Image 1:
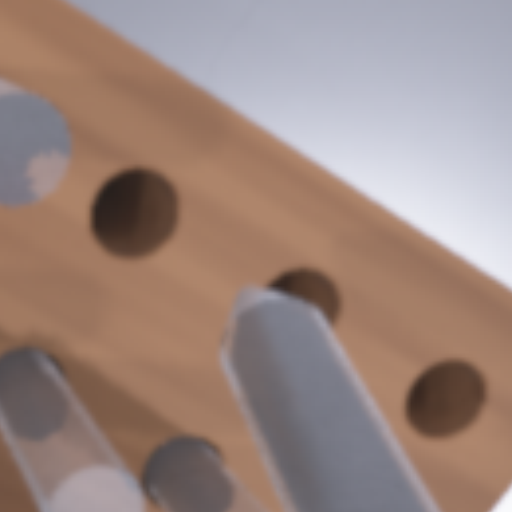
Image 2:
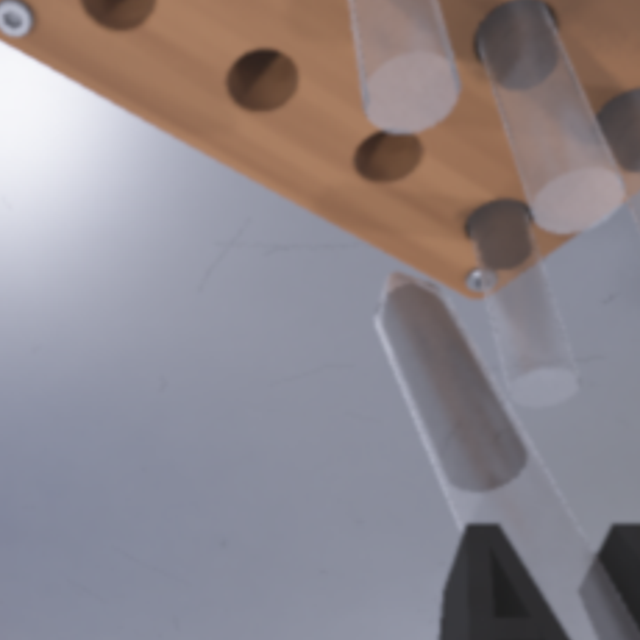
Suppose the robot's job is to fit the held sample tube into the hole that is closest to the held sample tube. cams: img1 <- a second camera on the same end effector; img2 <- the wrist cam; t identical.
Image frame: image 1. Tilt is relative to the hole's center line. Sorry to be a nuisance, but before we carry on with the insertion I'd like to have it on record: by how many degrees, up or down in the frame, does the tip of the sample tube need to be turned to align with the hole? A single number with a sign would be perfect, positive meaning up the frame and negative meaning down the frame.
-15.0°
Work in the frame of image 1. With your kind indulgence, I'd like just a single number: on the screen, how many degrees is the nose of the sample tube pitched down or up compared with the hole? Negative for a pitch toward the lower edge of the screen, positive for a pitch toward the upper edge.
+15.0°
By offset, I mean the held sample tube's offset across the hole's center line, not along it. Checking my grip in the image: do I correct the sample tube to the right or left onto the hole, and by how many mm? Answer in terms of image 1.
Left, 2.6 mm
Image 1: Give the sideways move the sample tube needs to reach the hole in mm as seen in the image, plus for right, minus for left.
-2.6 mm
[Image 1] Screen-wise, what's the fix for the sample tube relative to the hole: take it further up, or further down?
Take it further up on the screen.
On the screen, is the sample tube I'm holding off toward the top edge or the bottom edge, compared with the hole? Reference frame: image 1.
bottom
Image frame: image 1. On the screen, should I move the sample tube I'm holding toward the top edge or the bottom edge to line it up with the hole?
top
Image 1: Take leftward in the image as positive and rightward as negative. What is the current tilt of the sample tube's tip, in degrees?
-4.9°
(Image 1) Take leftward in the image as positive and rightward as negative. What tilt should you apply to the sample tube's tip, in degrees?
4.9°
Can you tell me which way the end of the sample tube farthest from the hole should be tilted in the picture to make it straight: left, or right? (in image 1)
Right
